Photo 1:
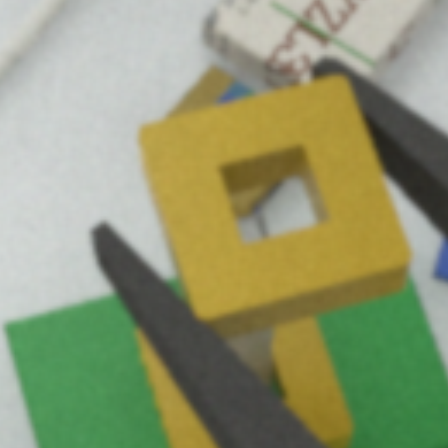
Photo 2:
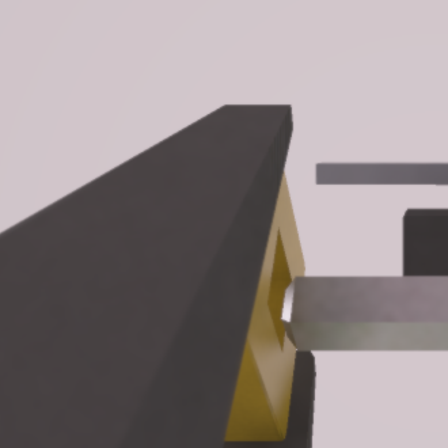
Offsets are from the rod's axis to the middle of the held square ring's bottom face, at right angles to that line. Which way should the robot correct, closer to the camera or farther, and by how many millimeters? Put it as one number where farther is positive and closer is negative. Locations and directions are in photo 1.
-2 mm

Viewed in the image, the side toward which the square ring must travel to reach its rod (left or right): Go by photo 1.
Left

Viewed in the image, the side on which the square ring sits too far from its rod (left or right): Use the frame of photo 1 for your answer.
Right

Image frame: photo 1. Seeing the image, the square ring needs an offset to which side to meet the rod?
The left

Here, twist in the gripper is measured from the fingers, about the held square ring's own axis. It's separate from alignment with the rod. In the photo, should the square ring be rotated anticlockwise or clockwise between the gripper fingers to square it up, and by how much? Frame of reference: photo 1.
It should be rotated 24° anticlockwise between the fingers.
